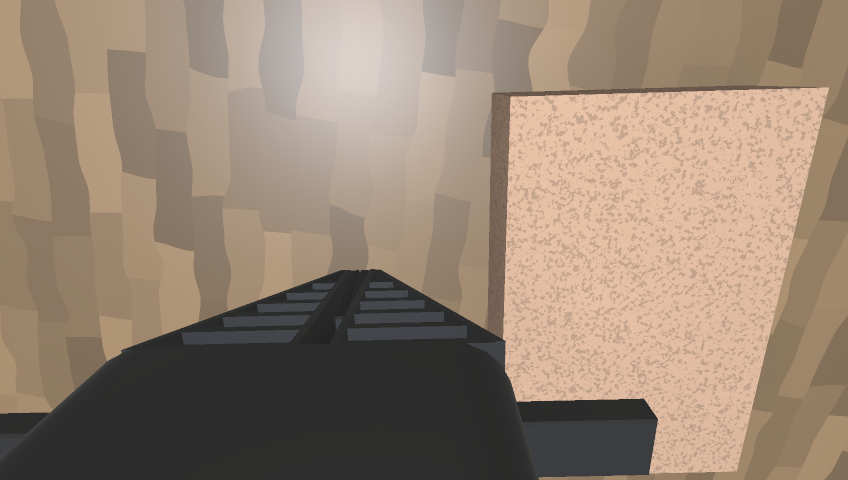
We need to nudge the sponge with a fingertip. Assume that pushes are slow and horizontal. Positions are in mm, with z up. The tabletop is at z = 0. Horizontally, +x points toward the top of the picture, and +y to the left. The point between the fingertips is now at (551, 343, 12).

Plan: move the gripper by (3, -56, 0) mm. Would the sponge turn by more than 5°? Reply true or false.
false

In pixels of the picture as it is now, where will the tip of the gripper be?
(559, 284)

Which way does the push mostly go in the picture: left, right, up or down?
right

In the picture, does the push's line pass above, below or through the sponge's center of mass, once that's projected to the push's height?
Through it
